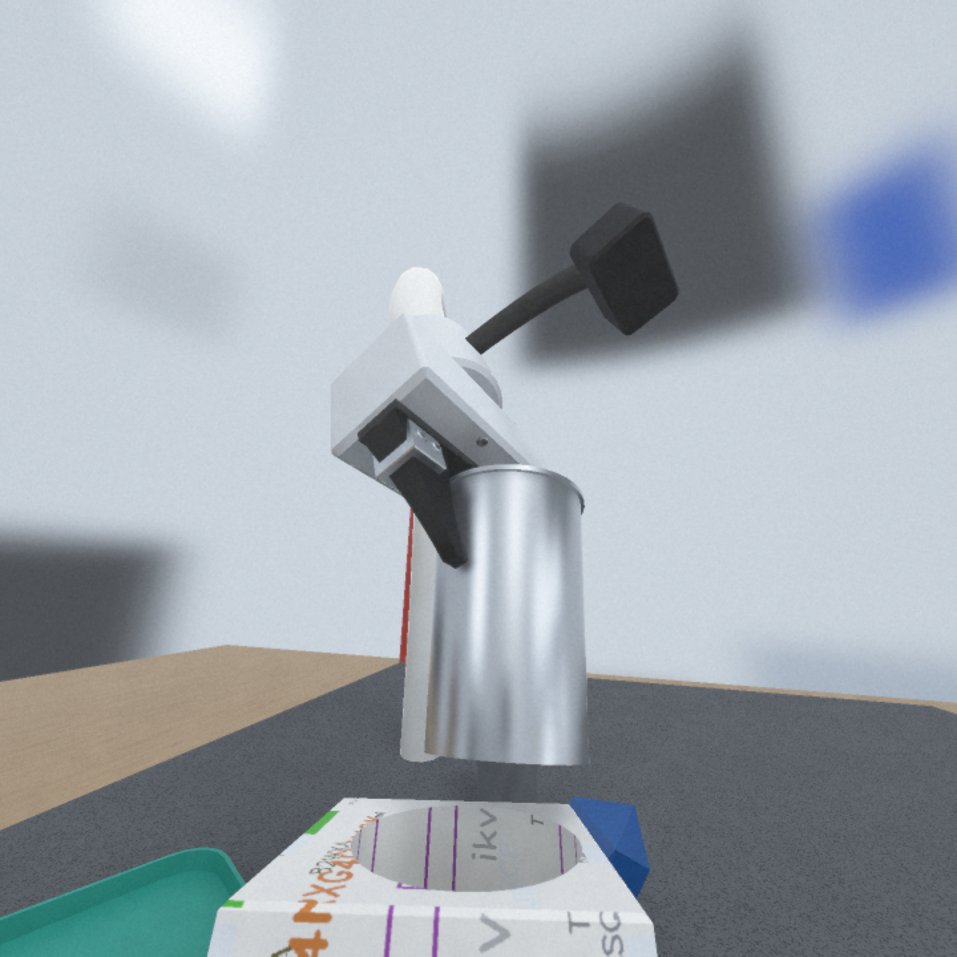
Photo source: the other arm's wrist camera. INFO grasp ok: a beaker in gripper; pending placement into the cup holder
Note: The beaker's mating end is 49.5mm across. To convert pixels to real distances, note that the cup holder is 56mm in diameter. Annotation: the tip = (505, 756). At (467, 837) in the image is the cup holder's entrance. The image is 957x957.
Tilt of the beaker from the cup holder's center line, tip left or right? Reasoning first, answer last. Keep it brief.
Tip at (505, 756)
50 mm back along its center line: (507, 592)
If it were straight, that would be at (504, 589)
The difference has a component of 4.1 px right
At about 2.73 px/mm, that's 4.1 / 2.73 = 1.5 mm
Its back end leans asin(1.5 / 50) = 2° that way, so its tip points left
=> Left

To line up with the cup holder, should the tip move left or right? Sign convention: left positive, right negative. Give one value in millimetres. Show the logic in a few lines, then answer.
Tip at (505, 756), cup holder at (467, 837)
Gap along the axis ≈ 14.4 mm
Pushed straight in, it lands at (505, 817)
Its miss has a component of 38.6 px right
Scale that way ≈ 3.73 px/mm
Offset = 38.6 / 3.73 = 10.3 mm
=> +10.3

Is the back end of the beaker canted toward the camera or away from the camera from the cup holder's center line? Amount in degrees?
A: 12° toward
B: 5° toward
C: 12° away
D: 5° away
D

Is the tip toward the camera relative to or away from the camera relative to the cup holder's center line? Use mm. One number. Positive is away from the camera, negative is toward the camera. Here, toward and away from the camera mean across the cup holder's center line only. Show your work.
Tip at (505, 756), cup holder at (467, 837)
Gap along the axis ≈ 14.4 mm
Pushed straight in, it lands at (505, 817)
Its miss has a component of 22.0 px away from the camera
Scale that way ≈ 1.24 px/mm
Offset = 22.0 / 1.24 = 17.7 mm
=> +17.7

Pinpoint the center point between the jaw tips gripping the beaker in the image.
(508, 588)

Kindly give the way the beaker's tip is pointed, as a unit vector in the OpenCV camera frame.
[-0.05, 0.84, -0.53]

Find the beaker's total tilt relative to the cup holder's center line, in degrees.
6°
